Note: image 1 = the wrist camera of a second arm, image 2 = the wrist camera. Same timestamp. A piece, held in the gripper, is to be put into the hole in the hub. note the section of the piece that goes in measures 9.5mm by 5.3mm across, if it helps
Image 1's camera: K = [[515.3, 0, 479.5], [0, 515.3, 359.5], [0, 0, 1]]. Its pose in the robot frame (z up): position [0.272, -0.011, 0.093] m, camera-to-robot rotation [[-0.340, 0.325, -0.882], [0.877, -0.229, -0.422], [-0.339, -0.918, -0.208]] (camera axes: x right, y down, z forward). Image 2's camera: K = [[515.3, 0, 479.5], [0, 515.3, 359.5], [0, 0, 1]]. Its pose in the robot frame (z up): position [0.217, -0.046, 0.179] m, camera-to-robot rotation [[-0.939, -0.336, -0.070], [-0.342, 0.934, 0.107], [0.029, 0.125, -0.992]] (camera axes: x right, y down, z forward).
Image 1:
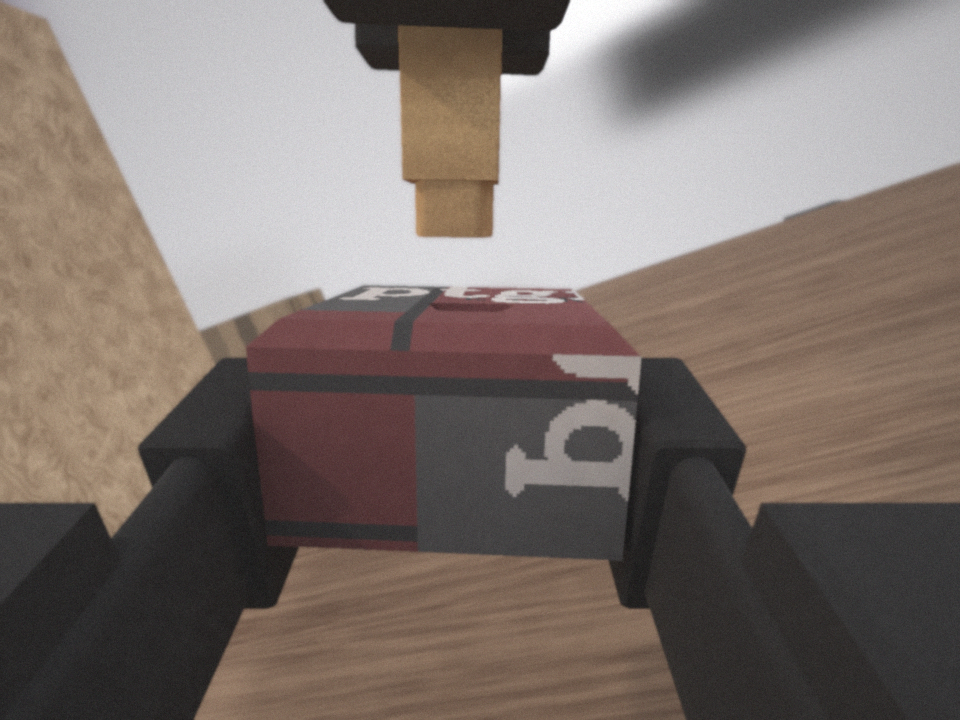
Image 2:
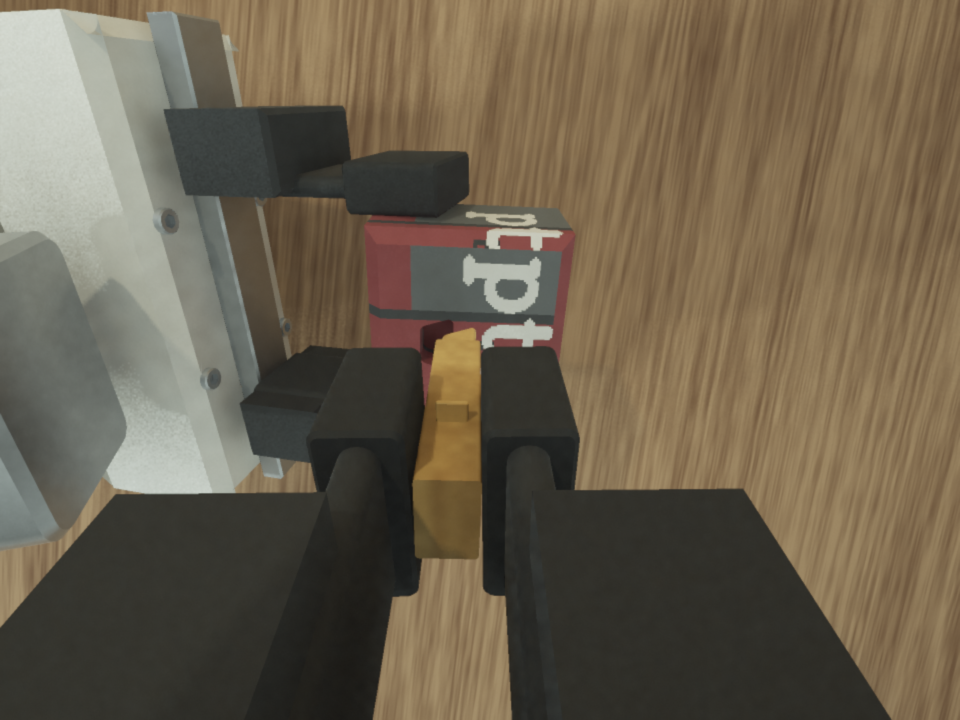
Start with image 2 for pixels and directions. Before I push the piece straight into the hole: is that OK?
No. Shift the piece 3.9 mm left and 2.8 mm to the far side. Then slide it straight in.
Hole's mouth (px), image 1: (470, 307)
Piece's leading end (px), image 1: (452, 237)
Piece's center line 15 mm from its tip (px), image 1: (452, 98)
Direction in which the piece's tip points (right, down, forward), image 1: [-0.01, 0.97, 0.25]
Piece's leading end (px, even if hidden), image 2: (458, 352)
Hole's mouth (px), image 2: (436, 345)
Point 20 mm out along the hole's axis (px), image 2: (427, 405)
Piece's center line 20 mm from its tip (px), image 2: (454, 422)
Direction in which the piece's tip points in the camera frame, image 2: [-0.01, -0.47, 0.89]
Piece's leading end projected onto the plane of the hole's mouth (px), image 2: (460, 333)
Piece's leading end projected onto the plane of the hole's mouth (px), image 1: (452, 301)
